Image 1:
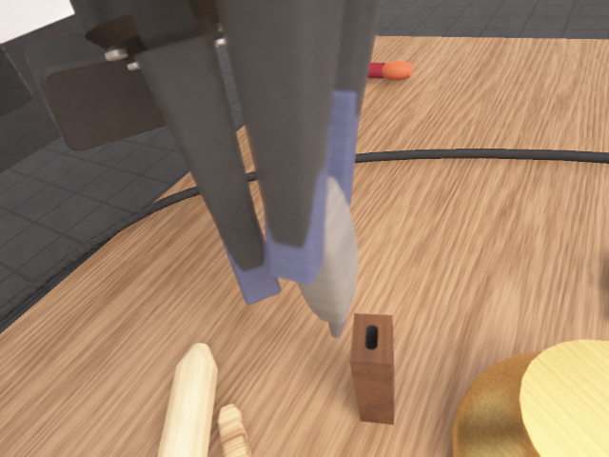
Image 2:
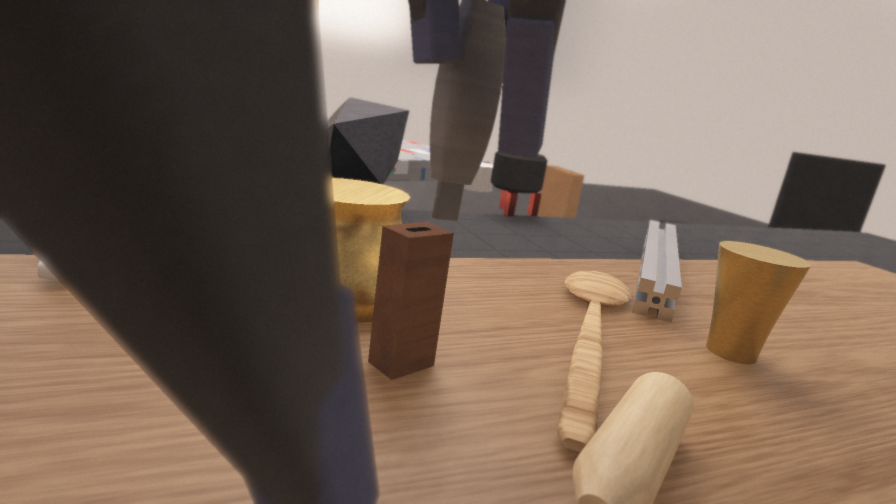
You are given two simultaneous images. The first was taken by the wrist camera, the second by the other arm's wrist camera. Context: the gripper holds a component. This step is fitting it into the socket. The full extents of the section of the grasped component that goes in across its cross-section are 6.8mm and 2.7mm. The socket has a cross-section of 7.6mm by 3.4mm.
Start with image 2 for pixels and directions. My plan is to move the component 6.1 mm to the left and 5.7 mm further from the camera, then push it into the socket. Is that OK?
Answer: No. Swing the component's back end 3° nearer to the camera, pivoting on its tip. Turn it 14° anticlockwise, as seen from its back end. Then make that move, and guide it straight in.
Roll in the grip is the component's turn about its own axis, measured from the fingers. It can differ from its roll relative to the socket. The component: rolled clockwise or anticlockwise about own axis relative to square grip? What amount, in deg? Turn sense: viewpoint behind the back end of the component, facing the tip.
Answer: clockwise, 6°
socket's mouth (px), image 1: (371, 337)
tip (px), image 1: (338, 327)
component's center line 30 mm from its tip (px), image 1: (325, 256)
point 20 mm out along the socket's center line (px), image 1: (367, 291)
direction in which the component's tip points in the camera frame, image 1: [0.16, 0.68, 0.72]
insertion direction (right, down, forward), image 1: [0.17, 0.72, 0.67]
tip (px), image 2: (444, 218)
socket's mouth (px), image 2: (418, 229)
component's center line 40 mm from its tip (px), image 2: (475, 46)
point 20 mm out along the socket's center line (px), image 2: (428, 150)
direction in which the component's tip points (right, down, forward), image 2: [-0.17, 0.96, 0.23]
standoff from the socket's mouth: 5.0 mm
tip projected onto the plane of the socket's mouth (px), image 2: (442, 238)
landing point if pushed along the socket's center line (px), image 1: (340, 337)
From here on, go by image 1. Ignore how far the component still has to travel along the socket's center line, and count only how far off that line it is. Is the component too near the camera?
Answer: No
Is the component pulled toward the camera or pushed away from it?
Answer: pushed
